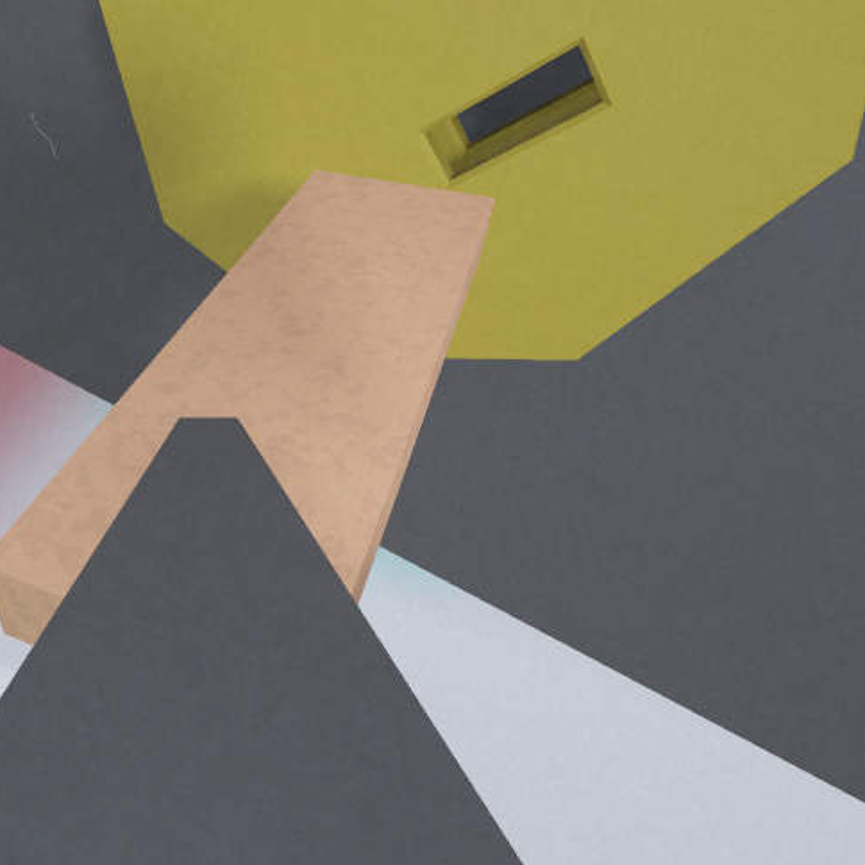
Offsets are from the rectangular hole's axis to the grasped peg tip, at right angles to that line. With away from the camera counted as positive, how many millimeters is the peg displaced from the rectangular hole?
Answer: 8 mm
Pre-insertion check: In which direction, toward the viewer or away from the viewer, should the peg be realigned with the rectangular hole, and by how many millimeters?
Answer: Toward the viewer, 8 mm
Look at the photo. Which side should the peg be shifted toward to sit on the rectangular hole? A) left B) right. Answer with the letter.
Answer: B
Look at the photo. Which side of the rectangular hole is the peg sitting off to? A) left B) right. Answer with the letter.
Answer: A
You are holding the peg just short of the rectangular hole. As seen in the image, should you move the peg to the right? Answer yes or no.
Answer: Yes
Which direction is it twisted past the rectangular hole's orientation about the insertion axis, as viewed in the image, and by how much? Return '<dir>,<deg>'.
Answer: clockwise,38
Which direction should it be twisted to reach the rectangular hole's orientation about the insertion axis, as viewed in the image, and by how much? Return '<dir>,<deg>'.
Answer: counterclockwise,38
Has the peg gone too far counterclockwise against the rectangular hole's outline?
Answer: No
